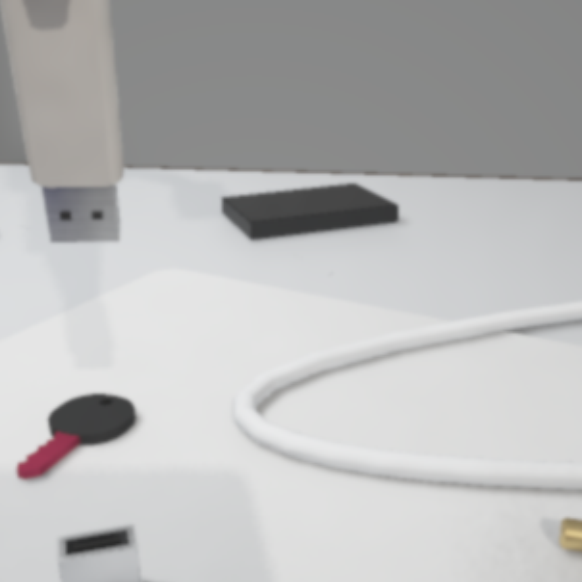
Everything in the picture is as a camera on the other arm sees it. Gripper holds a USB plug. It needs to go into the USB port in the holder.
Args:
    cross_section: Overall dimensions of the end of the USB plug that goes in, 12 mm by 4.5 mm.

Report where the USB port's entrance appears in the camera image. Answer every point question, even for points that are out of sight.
[97, 542]

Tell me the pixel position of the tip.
[86, 235]

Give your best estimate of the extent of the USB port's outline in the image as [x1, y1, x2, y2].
[65, 529, 129, 556]

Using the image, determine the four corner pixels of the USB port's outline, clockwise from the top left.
[65, 540], [127, 529], [129, 544], [65, 556]

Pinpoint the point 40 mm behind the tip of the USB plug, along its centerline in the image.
[55, 2]

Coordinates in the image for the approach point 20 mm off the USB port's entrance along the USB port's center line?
[84, 458]

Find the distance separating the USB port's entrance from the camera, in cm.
16.8 cm

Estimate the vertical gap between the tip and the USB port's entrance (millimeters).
62.3 mm

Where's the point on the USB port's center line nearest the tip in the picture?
[54, 245]

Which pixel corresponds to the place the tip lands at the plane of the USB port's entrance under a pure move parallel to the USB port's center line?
[122, 525]

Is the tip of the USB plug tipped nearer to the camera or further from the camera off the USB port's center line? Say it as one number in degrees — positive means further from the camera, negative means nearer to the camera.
+19

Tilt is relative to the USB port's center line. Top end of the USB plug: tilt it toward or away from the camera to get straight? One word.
away

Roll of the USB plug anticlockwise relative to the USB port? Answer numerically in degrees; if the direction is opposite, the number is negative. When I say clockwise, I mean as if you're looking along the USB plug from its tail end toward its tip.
-8

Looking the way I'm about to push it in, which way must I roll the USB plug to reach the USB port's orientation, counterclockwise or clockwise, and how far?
Counterclockwise, 8°.

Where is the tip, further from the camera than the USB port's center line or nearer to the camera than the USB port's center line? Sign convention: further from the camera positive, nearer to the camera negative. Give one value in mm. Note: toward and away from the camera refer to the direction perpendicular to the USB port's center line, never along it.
+4.0
